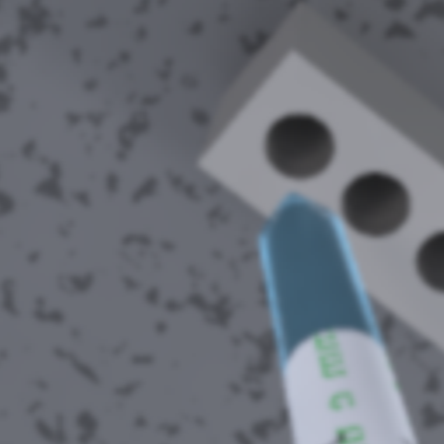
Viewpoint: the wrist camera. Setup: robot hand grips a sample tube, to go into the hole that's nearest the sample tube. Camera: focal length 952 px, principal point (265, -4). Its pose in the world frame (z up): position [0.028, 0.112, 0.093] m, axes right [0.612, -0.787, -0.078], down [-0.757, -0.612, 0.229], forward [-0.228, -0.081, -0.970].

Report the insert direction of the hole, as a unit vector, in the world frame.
[0.00, 0.00, -1.00]
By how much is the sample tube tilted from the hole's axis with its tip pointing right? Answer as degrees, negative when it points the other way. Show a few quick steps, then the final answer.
Tip at (292, 201)
50 mm back along its center line: (334, 364)
If it were straight, that would be at (275, 343)
The difference has a component of 61.1 px right
At about 6.51 px/mm, that's 61.1 / 6.51 = 9.4 mm
Its back end leans asin(9.4 / 50) = 11° that way, so its tip points left
So: -11
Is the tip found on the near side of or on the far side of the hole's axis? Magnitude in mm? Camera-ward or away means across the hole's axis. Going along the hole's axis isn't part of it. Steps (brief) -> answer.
Tip at (292, 201), hole at (299, 146)
Gap along the axis ≈ 29.8 mm
Pushed straight in, it lands at (298, 145)
Its miss has a component of 0.8 px to the near side
Scale that way ≈ 3.99 px/mm
Offset = 0.8 / 3.99 = 0.2 mm
So: 0.2 mm to the near side
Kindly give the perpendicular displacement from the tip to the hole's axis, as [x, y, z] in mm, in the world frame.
[-0.1, -0.3, 0.0]
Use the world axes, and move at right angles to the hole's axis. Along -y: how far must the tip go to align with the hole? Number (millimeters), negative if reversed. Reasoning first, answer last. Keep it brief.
Move right ≈ 0.2 mm, along [0.53, -0.85, 0.00]
Move to the far side ≈ 0.2 mm, along [-0.85, -0.53, 0.00]
y: 0.2 × -0.85 + 0.2 × -0.53 = -0.3 mm
So: 0.3
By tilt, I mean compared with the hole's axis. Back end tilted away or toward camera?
away
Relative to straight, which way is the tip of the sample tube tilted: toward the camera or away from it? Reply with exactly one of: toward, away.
toward
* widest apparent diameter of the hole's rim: 72 px
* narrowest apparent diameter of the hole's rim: 66 px
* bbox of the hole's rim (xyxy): [263, 112, 335, 179]
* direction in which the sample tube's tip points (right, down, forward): [-0.10, -0.30, 0.95]
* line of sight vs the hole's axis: 22°
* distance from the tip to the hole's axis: 0.3 mm
